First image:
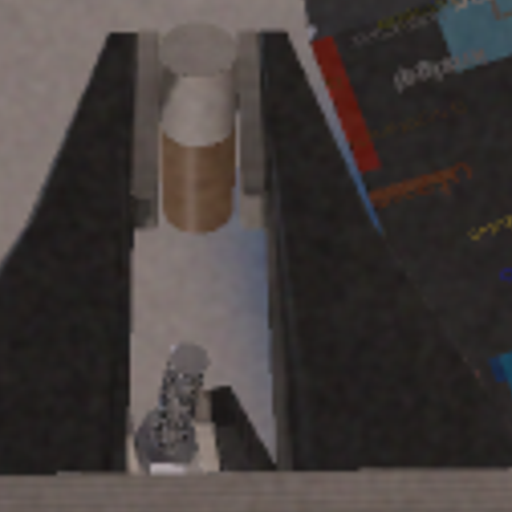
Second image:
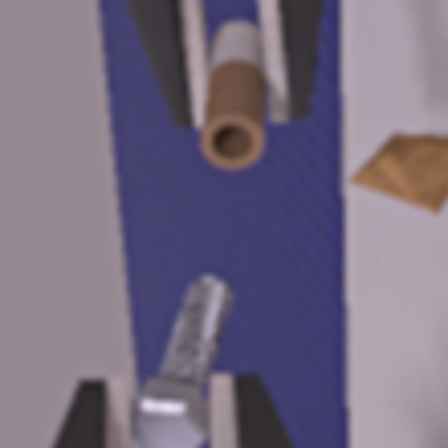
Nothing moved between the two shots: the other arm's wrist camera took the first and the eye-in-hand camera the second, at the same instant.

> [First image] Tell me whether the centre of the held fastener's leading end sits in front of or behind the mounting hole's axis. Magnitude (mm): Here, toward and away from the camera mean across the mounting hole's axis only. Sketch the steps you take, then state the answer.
The first image: tip at (189, 358), mounting hole at (198, 205)
The second image: tip at (210, 294), mounting hole at (232, 142)
Let g be the gap along the axis, d the offset away from the first image's camera, and s the offset to the right in the first image
s ≈ -1.1 mm
In the first image it looks 18.7 mm out along the axis: 0.64 g - 0.77 d = 18.7
In the second image it looks 17.0 mm out along the axis: 0.54 g + 0.83 d - 0.15 s = 17.0
Solving: g = 30.1 mm, d = 0.7 mm
Answer: Behind, 0.7 mm
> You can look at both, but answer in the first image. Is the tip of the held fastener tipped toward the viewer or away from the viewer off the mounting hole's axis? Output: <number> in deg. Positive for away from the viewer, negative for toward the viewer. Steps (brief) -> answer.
Tip at (189, 358)
20 mm back along its center line: (165, 442)
If it were straight, that would be at (190, 446)
The difference has a component of 3.2 px away from the viewer
At about 6.73 px/mm, that's 3.2 / 6.73 = 0.5 mm
Its tail end leans asin(0.5 / 20) = 1° that way, so its tip points toward the viewer
Answer: -1
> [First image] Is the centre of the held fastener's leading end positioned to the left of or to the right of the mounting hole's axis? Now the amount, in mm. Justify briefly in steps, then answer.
Tip at (189, 358), mounting hole at (198, 205)
Gap along the axis ≈ 30.1 mm
Pushed straight in, it lands at (187, 200)
Its miss has a component of 10.3 px to the left
Scale that way ≈ 9.09 px/mm
Offset = 10.3 / 9.09 = 1.1 mm
Answer: Left, 1.1 mm
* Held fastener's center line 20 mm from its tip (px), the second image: (170, 418)
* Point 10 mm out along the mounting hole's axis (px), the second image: (228, 187)
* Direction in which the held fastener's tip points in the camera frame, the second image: [0.21, -0.65, 0.73]
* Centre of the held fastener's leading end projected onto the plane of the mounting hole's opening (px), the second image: (223, 147)
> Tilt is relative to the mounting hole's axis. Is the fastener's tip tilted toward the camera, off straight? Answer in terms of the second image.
Yes.
